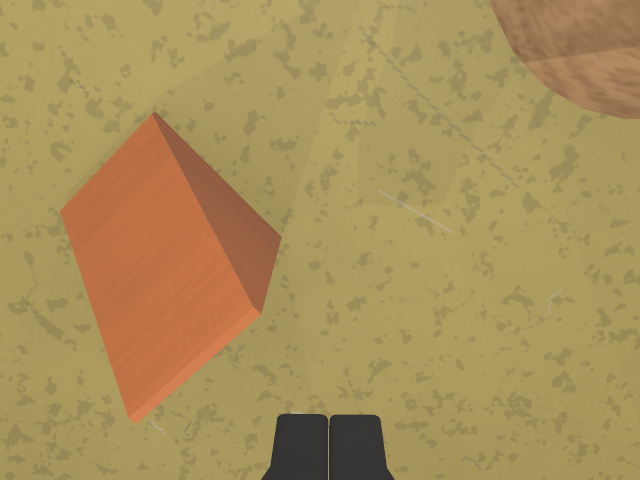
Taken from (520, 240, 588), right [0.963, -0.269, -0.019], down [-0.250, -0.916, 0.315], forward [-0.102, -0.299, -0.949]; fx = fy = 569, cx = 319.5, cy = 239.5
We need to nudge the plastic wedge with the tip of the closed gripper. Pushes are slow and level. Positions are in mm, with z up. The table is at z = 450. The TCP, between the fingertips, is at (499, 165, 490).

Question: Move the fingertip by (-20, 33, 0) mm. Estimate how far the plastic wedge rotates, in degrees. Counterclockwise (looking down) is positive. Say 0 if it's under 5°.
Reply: 0

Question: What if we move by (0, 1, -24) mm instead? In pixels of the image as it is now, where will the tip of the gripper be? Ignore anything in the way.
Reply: (328, 383)

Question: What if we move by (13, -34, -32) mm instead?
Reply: (405, 461)

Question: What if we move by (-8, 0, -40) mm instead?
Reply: (300, 359)

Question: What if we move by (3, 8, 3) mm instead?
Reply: (330, 423)

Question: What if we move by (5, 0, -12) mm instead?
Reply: (352, 408)
